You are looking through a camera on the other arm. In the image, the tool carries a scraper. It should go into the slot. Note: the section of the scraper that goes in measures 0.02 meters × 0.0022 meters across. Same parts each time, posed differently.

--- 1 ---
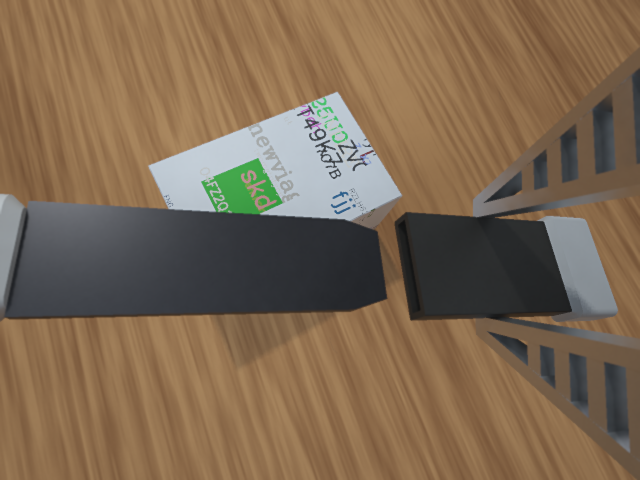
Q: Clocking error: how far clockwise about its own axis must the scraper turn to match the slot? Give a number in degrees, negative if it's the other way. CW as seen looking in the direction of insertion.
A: 0
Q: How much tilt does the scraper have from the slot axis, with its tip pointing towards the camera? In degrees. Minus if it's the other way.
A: 0
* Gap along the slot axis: 7 mm

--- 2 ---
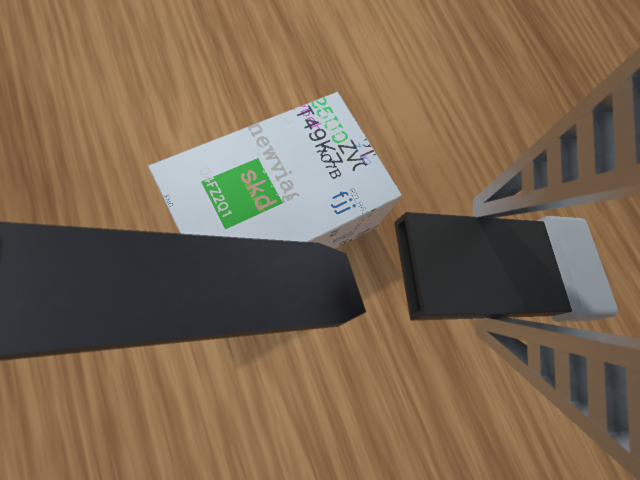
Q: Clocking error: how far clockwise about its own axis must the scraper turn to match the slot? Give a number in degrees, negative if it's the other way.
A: +11
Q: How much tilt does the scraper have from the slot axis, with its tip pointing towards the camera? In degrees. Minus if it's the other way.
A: -19
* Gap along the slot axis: 9 mm

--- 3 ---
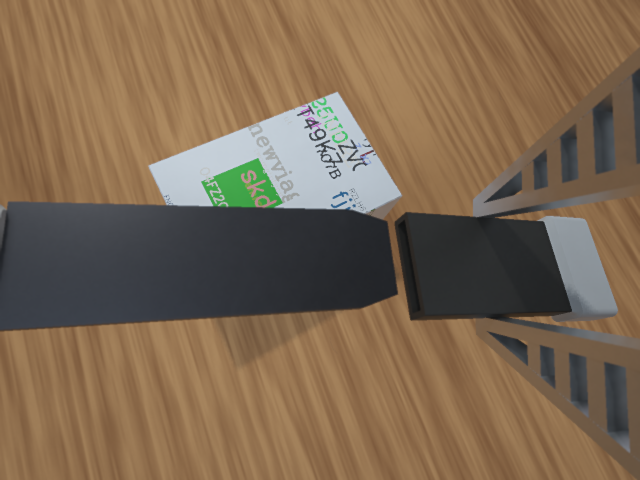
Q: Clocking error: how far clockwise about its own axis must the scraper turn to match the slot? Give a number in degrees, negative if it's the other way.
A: -4
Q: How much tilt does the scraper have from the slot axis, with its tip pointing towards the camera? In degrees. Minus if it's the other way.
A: +1
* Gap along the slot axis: 7 mm

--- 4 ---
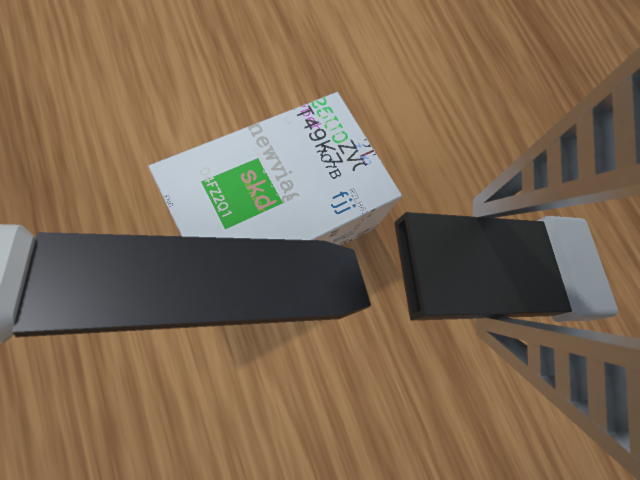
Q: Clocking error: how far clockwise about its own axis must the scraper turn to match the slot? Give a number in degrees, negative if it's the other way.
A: +15
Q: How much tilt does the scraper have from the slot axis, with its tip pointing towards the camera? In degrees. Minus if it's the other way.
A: -4
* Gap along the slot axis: 7 mm
